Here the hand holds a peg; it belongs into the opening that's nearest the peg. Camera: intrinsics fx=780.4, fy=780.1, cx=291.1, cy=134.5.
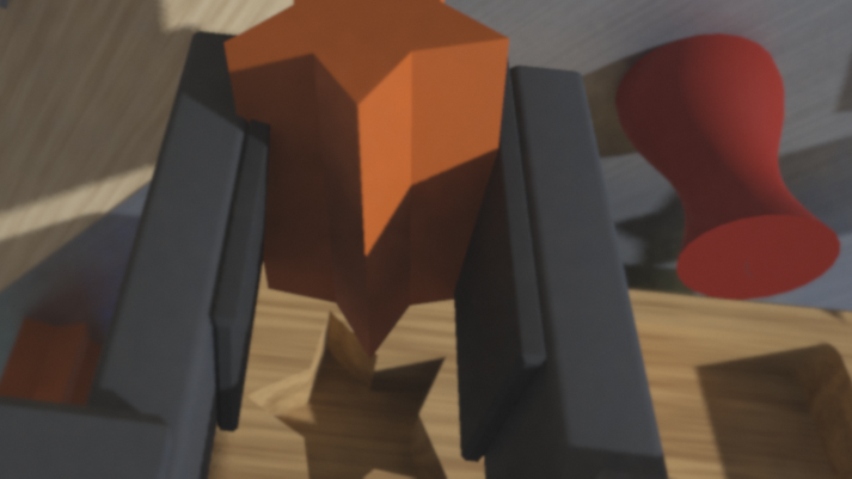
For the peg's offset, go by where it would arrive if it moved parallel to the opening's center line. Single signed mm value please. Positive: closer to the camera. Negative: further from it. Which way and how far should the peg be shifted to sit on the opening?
3.7
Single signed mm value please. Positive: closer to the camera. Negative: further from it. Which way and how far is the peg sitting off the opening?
-3.7
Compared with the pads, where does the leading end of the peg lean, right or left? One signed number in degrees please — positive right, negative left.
+9
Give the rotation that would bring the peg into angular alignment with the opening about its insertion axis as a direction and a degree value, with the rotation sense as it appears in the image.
clockwise 18 deg
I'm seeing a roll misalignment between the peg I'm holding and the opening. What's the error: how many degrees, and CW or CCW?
18° CCW
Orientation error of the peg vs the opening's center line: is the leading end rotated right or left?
Right
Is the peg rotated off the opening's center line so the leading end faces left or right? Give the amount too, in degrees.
8 degrees right
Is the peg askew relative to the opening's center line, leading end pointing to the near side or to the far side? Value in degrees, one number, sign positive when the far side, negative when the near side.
-4
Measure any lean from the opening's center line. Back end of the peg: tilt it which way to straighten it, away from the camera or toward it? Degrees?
Toward the camera, 4°
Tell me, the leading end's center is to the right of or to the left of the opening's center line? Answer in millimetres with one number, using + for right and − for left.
-1.2
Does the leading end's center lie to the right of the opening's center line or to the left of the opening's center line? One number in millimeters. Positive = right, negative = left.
-1.2
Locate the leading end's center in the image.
(374, 265)
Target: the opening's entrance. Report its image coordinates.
(356, 407)
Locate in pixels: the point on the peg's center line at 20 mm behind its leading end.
(369, 137)
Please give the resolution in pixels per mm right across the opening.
7.1
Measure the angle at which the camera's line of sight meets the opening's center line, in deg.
25
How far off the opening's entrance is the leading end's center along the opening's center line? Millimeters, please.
30.1 mm
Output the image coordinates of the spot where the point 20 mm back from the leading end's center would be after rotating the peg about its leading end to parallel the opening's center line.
(394, 151)
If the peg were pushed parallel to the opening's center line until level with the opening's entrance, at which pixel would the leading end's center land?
(353, 381)
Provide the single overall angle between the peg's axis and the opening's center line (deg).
9
